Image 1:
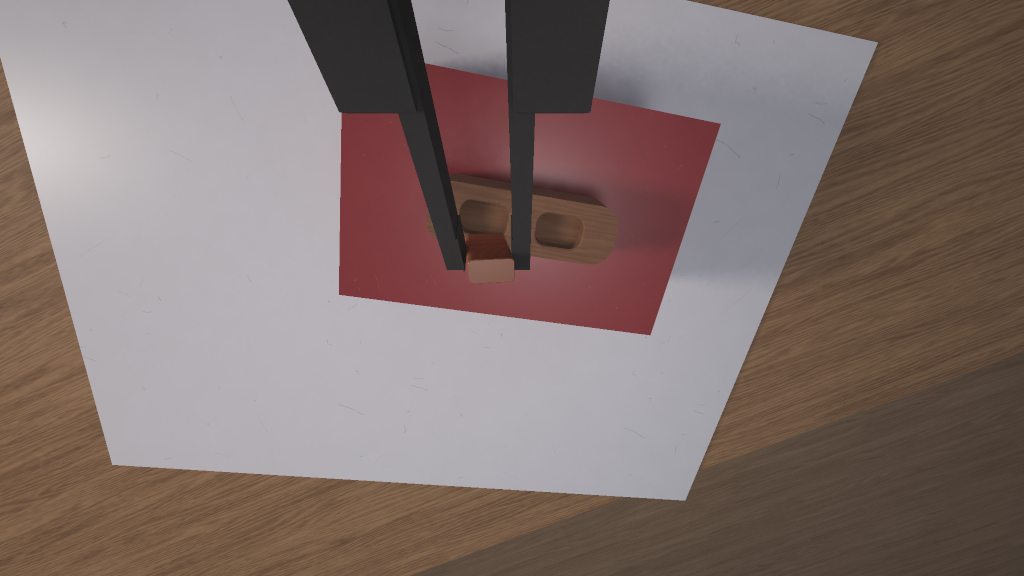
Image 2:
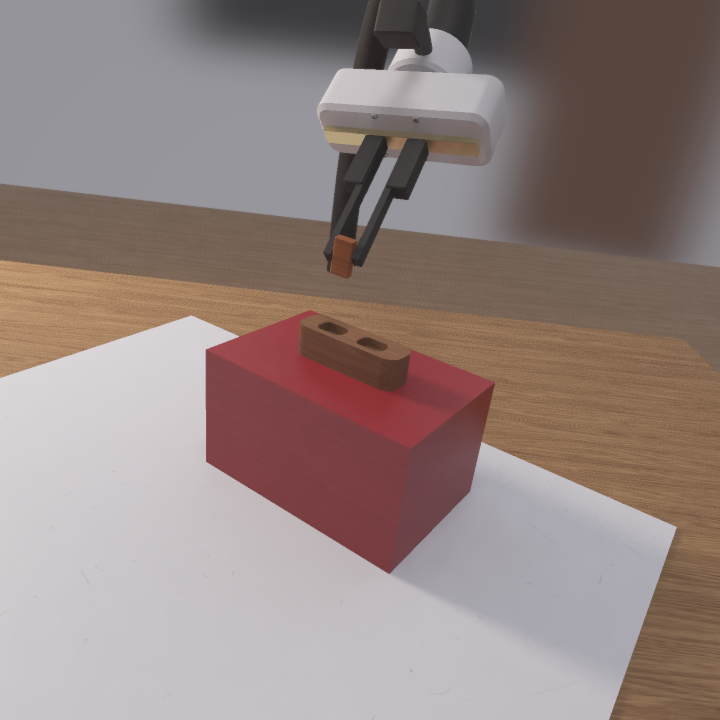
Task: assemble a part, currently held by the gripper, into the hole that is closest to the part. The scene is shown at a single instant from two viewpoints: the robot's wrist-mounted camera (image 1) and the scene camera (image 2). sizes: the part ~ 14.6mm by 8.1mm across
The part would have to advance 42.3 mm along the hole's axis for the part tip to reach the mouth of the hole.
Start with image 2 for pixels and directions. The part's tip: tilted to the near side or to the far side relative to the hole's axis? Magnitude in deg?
Far side, 4°
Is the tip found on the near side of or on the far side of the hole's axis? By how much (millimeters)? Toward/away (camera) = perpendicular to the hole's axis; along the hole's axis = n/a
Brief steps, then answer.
Image 2: tip at (340, 274), hole at (333, 328)
Image 1: tip at (485, 243), hole at (484, 219)
Let g be the gap along the axis, d the offset away from image 2's camera, and s the offset to the right in image 2
s ≈ 1.3 mm
In image 2 it looks 39.0 mm out along the axis: 0.92 g + 0.4 d = 39.0
In image 1 it looks 8.8 mm out along the axis: 0.23 g - 0.83 d - 0.51 s = 8.8
Solving: g = 42.3 mm, d = 0.3 mm
Answer: Far side, 0.3 mm
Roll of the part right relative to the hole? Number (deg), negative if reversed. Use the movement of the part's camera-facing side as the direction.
10
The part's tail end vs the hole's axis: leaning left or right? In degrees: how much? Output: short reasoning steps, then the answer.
Tip at (340, 274)
20 mm back along its center line: (344, 248)
If it were straight, that would be at (343, 247)
The difference has a component of 1.7 px right
At about 1.42 px/mm, that's 1.7 / 1.42 = 1.2 mm
Its tail end leans asin(1.2 / 20) = 3° that way, so its tip points left
Answer: Right, 3°
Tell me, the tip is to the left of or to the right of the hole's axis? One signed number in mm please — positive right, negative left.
1.3
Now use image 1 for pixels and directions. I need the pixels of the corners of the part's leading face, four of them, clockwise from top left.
(464, 234), (504, 232), (504, 253), (466, 254)
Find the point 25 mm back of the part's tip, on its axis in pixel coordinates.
(491, 268)
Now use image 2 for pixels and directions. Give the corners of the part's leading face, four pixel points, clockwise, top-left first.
(328, 272), (334, 269), (351, 276), (346, 279)
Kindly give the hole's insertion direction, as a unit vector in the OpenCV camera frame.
[-0.11, 0.89, 0.44]
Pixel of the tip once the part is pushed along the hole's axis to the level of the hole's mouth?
(335, 328)
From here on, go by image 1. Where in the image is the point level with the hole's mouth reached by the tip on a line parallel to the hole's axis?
(486, 217)
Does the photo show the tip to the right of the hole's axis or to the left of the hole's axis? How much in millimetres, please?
Right, 1.0 mm
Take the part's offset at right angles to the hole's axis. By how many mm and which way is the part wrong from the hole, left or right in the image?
1.0 mm right
